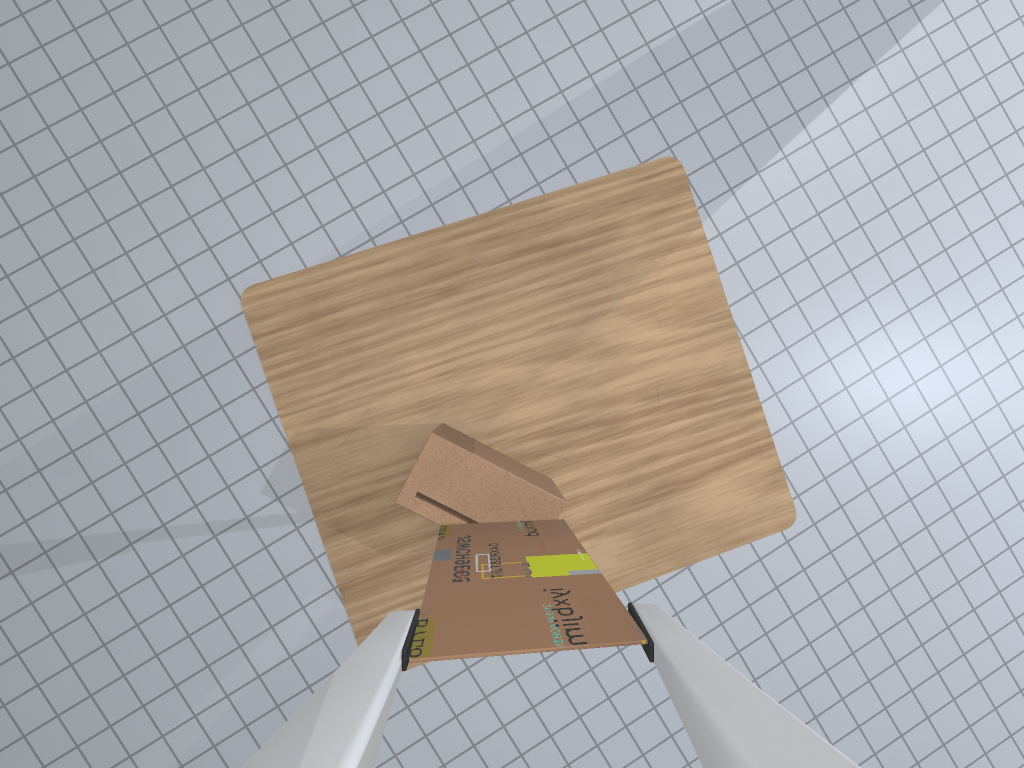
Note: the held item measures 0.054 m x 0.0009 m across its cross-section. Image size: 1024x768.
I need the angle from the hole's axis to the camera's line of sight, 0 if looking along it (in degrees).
19°
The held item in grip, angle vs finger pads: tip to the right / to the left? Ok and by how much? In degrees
left, 4°
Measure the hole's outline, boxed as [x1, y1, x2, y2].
[415, 491, 528, 552]
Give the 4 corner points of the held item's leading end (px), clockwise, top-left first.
(444, 524), (560, 519), (560, 521), (444, 526)
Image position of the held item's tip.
(503, 522)
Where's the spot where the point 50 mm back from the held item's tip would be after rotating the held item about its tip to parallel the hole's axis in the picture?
(508, 577)
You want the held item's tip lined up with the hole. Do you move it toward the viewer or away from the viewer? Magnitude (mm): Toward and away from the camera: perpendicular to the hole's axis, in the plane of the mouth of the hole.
away, 0.6 mm
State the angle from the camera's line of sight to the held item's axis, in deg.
19°
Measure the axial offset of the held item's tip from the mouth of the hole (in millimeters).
2.1 mm
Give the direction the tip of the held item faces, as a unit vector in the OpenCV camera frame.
[-0.10, 0.01, 1.00]
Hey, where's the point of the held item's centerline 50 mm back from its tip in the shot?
(515, 576)
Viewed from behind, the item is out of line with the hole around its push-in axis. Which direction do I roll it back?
Clockwise
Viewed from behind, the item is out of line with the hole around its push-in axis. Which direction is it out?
Counterclockwise
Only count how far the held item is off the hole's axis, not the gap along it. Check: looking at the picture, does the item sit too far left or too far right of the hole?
Too far right
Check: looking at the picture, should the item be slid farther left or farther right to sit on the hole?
Farther left
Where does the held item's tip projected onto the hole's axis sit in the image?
(472, 524)
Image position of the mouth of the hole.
(472, 522)
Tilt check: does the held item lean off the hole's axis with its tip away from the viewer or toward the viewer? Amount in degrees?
0°
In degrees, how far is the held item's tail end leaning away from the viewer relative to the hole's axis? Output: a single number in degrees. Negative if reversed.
0
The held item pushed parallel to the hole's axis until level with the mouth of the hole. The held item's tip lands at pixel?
(503, 521)
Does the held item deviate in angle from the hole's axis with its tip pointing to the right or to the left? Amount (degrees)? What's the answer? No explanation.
left, 2°
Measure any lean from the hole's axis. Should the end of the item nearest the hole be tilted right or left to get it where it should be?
right
